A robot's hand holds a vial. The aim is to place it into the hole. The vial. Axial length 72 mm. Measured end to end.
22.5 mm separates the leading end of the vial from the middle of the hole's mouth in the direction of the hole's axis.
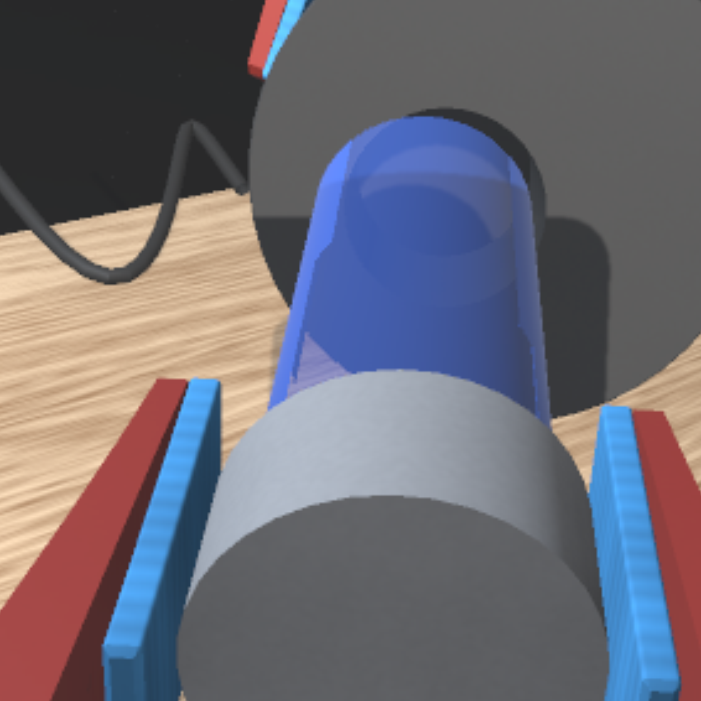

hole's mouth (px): (445, 209)
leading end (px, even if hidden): (423, 214)
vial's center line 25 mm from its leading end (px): (416, 325)
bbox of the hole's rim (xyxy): [344, 108, 546, 307]
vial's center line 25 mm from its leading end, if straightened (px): (421, 261)
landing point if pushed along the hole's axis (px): (425, 182)
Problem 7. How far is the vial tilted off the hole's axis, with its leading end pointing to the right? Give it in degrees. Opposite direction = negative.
1
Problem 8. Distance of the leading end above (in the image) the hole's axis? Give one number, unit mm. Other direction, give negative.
3.5
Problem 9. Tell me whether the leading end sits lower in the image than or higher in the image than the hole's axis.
higher
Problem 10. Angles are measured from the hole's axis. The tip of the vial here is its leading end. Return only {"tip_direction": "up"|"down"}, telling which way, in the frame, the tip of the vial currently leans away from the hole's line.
{"tip_direction": "up"}
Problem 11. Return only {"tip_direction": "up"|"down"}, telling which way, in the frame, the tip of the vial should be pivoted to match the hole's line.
{"tip_direction": "down"}
